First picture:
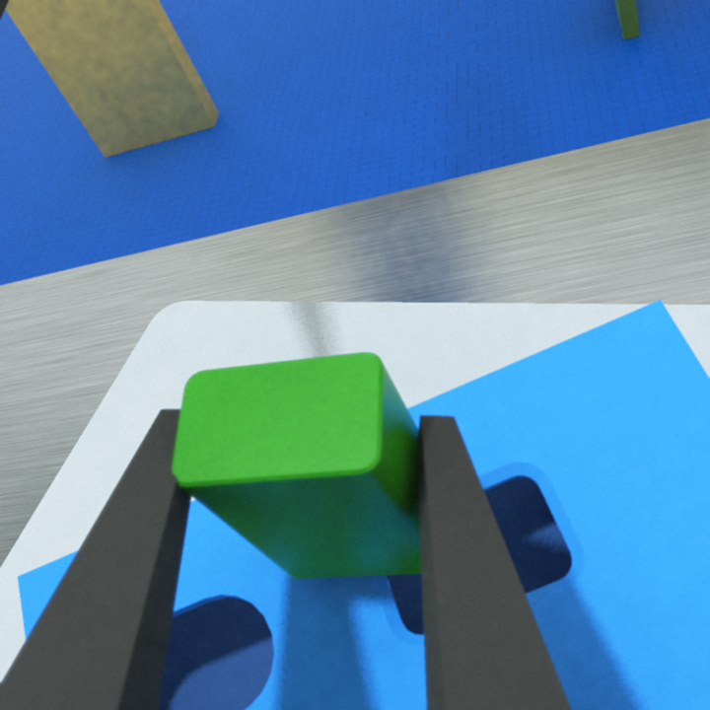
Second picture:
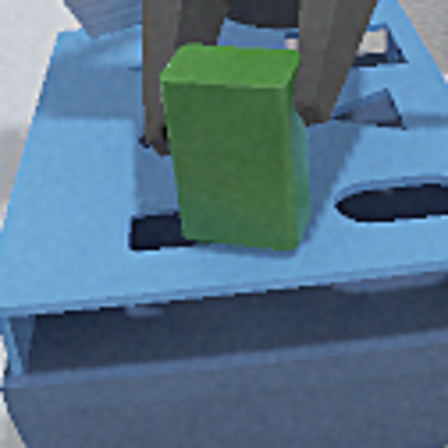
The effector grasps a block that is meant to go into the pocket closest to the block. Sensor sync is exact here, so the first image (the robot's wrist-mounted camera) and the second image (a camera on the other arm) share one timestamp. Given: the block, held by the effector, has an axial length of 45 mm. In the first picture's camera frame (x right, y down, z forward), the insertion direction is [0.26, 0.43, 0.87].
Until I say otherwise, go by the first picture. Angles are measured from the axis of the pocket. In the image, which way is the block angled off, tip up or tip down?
Tip down
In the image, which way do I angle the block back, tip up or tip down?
Tip up
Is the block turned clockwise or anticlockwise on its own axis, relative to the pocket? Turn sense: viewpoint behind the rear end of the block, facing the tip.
clockwise
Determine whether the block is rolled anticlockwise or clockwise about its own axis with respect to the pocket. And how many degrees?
20.2° clockwise
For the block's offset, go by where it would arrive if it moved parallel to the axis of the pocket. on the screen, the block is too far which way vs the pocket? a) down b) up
b
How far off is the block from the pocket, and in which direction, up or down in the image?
5 mm up
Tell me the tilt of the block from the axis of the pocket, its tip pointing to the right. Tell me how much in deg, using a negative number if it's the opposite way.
1.4
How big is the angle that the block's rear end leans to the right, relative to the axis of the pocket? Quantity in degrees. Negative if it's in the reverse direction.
-1.4
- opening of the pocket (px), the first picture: x=470, y=551
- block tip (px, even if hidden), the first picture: x=366, y=526
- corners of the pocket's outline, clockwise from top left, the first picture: x=369, y=534, x=530, y=466, x=579, y=569, x=406, y=640
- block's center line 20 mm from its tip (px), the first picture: x=332, y=485
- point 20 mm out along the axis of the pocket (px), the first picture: x=451, y=521
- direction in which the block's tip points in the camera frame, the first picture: [0.28, 0.49, 0.83]
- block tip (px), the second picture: x=247, y=224
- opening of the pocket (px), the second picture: x=188, y=221
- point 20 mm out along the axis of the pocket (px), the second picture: x=178, y=153
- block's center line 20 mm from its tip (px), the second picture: x=240, y=157
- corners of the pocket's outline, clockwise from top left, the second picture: x=129, y=208, x=245, y=195, x=250, y=235, x=126, y=248
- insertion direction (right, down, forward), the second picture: [0.09, 0.85, 0.52]
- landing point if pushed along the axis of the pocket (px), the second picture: x=248, y=236
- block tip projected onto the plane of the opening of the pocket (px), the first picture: x=371, y=531
